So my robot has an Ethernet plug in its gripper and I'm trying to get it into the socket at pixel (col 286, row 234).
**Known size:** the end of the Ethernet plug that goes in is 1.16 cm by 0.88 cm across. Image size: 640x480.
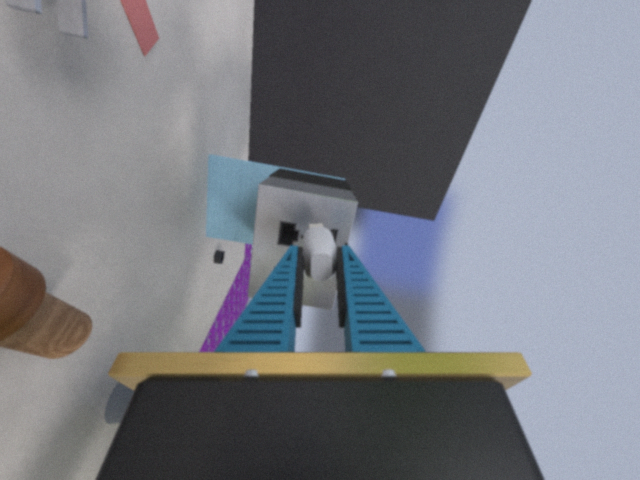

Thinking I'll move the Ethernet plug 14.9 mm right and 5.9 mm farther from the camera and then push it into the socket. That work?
No. That move goes the wrong way. Tilt the Ethernet plug's tail end 4.4° left, pivoting on its tip. Turn it 10.2° clockwise, as seen from its tail end. Move the Ethernet plug 14.9 mm left and 5.9 mm farther from the camera. Then guide it straight in.
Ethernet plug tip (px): (315, 234)
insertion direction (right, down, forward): [0.00, -0.35, 0.94]
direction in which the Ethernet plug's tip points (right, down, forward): [-0.07, -0.36, 0.93]
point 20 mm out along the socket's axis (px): (281, 248)
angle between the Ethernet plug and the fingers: 24.8°
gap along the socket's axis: 8.0 mm
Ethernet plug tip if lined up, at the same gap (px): (284, 239)
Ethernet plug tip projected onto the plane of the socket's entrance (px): (316, 229)
